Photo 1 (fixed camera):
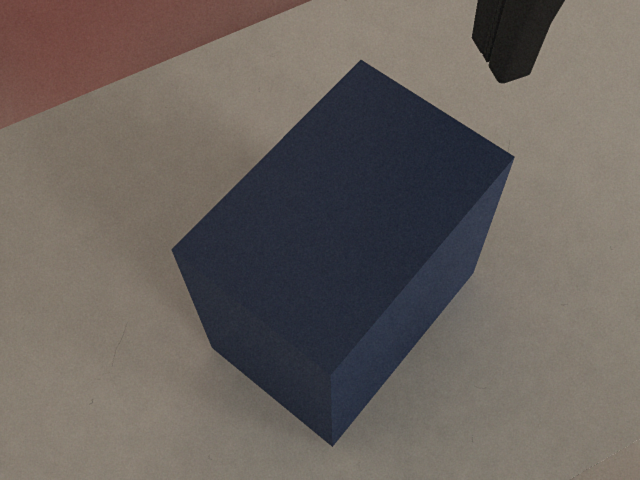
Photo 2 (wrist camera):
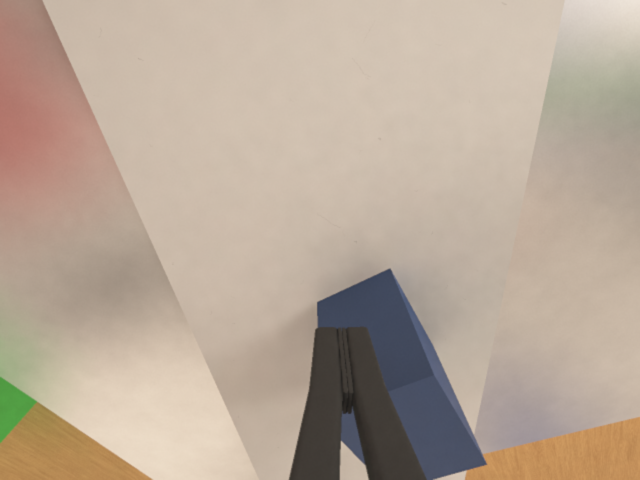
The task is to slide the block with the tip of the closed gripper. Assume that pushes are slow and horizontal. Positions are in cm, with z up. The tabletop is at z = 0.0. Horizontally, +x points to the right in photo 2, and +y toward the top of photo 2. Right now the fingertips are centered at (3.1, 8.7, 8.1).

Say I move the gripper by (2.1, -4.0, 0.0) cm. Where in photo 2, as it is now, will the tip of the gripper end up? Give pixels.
(380, 395)

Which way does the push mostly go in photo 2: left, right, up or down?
down

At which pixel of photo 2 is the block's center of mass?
(390, 372)

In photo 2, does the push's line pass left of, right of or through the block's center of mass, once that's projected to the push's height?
Through it

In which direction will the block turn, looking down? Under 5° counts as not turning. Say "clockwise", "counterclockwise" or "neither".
neither

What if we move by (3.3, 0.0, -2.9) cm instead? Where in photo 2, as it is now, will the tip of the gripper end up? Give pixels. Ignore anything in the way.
(399, 294)

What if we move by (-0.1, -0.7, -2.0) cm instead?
(334, 318)

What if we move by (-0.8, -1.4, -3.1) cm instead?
(320, 313)

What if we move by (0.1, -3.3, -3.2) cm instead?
(336, 336)

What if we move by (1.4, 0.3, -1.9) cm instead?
(367, 303)
